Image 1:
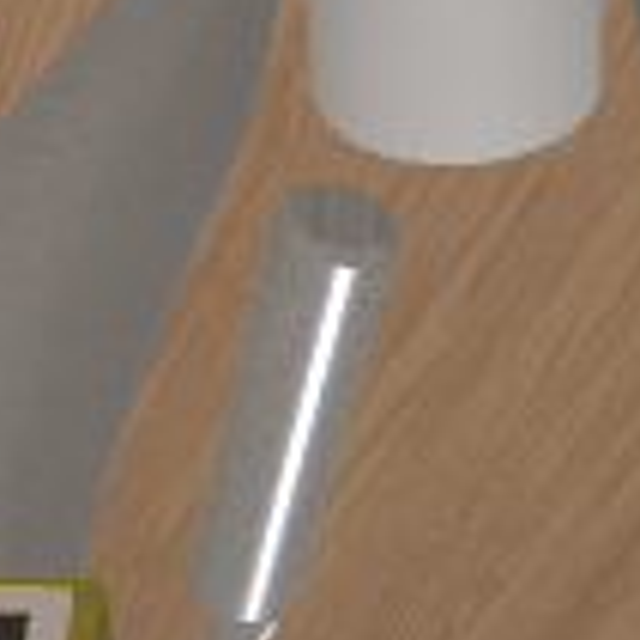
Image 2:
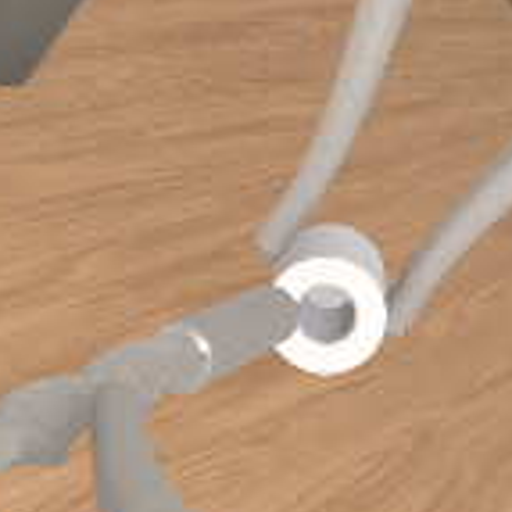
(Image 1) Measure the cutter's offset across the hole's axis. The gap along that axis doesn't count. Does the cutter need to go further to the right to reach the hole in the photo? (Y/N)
Y
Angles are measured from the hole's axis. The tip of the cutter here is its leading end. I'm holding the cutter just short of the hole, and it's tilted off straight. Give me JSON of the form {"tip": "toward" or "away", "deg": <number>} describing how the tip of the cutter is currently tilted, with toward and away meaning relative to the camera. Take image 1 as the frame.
{"tip": "toward", "deg": 3}
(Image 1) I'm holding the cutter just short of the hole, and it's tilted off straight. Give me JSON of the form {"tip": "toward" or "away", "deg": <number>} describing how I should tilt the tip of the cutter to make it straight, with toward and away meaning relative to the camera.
{"tip": "away", "deg": 3}
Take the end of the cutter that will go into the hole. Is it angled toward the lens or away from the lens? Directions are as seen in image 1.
Toward the lens
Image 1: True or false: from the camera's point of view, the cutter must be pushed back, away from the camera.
False
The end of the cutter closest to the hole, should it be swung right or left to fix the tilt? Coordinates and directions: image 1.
It should be swung left.
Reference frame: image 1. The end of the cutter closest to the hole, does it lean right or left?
It leans right.
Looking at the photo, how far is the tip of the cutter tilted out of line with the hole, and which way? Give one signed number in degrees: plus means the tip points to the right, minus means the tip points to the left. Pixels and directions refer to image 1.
15°
